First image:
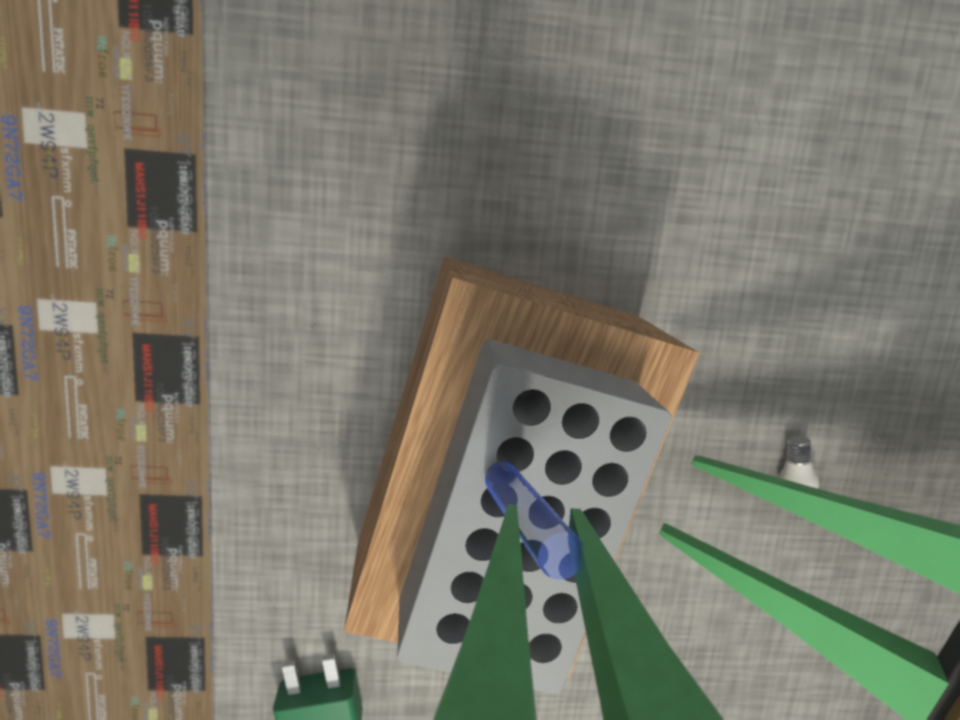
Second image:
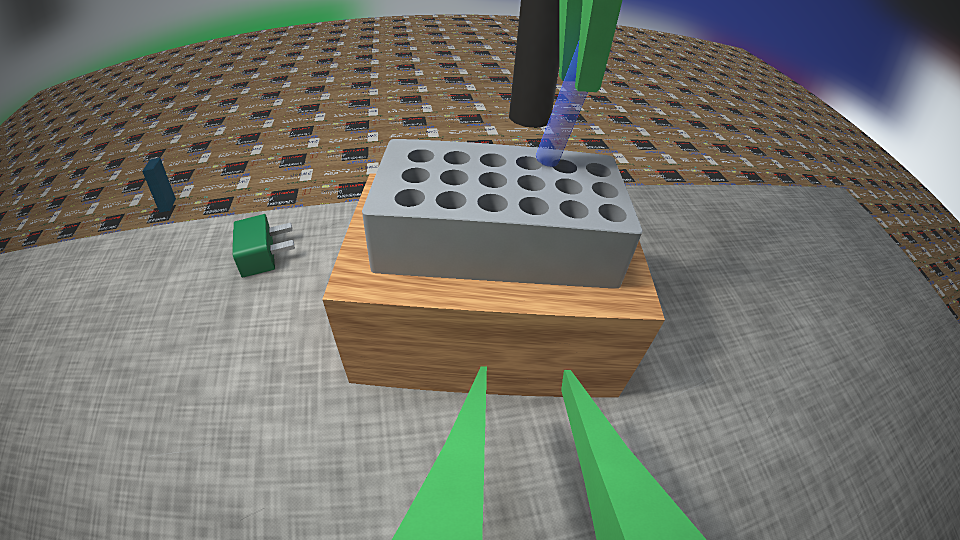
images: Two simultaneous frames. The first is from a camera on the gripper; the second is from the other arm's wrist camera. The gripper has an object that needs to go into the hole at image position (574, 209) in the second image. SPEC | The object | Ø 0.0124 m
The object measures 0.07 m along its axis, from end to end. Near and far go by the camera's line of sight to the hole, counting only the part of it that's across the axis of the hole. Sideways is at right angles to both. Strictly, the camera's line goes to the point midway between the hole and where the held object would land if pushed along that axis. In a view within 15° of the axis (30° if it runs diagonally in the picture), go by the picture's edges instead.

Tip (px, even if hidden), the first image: (501, 477)
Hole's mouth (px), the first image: (610, 480)
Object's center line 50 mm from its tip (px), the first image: (539, 527)
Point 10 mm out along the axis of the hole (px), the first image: (618, 492)
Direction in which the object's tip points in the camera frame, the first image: [-0.18, -0.10, 0.98]
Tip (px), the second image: (546, 160)
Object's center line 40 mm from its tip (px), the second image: (573, 93)
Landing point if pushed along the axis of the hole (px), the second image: (546, 162)
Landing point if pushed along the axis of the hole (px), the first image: (500, 476)

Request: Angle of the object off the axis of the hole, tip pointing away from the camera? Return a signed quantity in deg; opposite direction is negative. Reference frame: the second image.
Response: 0.1

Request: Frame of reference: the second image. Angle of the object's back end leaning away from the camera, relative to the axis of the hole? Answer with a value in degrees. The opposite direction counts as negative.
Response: -0.1

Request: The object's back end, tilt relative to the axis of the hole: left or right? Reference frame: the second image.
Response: Right

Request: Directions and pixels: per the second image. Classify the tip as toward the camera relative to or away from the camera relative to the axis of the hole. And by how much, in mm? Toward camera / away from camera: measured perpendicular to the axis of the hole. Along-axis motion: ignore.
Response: Away, 36.2 mm

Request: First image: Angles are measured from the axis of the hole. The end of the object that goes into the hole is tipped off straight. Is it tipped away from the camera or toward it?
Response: away

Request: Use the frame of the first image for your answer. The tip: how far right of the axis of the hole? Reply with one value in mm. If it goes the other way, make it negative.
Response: -35.2

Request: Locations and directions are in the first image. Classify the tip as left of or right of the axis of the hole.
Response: Left
